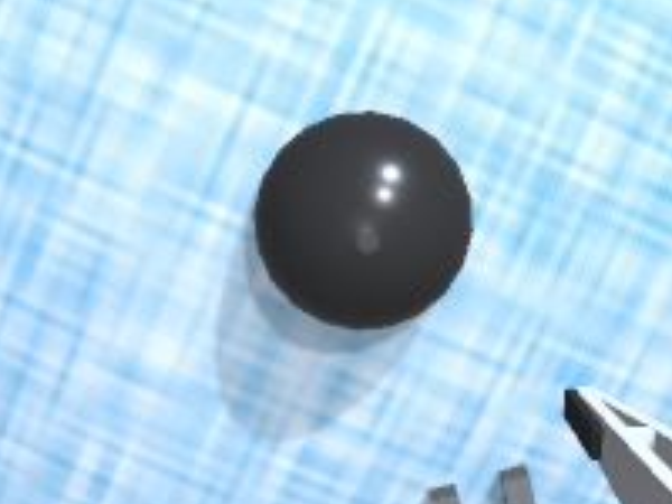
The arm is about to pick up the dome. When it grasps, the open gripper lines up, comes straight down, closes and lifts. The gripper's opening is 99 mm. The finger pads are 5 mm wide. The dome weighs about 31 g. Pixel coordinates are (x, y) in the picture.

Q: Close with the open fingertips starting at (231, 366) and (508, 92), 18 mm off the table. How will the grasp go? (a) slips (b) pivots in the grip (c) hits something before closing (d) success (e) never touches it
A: a
